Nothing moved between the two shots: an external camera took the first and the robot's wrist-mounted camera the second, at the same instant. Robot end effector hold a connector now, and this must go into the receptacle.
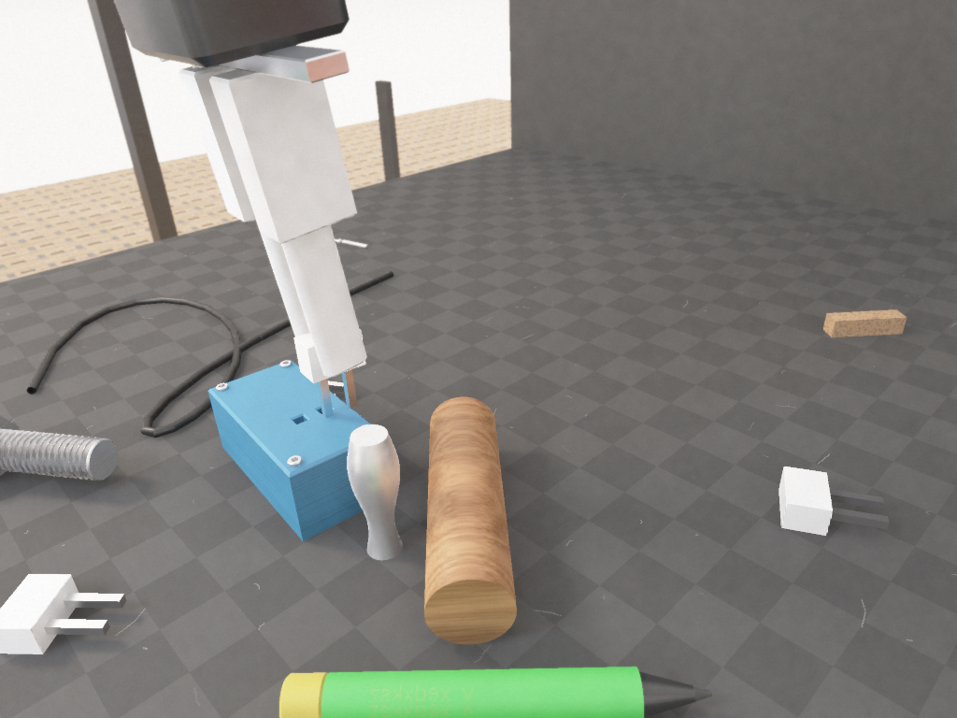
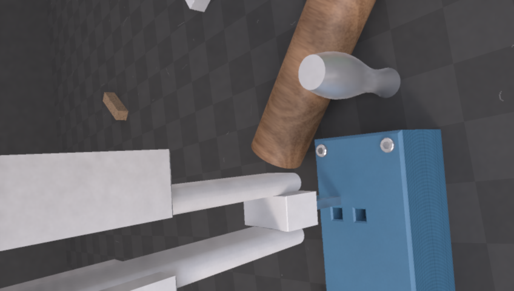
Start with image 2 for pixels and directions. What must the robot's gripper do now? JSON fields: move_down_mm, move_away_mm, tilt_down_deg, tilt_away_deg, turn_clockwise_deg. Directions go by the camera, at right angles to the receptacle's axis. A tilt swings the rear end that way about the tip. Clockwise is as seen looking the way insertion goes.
{"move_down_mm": 8.2, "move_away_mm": -9.2, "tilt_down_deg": 0, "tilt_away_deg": 0, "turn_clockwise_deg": -2}
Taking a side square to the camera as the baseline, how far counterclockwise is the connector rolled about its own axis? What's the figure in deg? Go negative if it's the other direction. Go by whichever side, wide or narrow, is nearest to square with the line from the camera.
-11
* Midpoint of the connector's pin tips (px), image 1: (340, 410)
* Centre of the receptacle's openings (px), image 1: (312, 413)
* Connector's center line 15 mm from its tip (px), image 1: (335, 381)
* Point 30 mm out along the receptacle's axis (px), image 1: (301, 354)
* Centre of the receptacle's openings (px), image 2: (347, 214)
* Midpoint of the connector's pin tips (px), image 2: (326, 199)
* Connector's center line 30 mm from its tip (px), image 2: (279, 208)
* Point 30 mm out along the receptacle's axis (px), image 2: (300, 225)
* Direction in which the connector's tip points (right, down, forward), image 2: [0.75, -0.03, 0.66]
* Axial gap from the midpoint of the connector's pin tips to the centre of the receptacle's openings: 0.1 mm
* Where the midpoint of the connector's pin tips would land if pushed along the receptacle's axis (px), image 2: (327, 199)
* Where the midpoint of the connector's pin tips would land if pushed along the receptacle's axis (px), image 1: (340, 410)
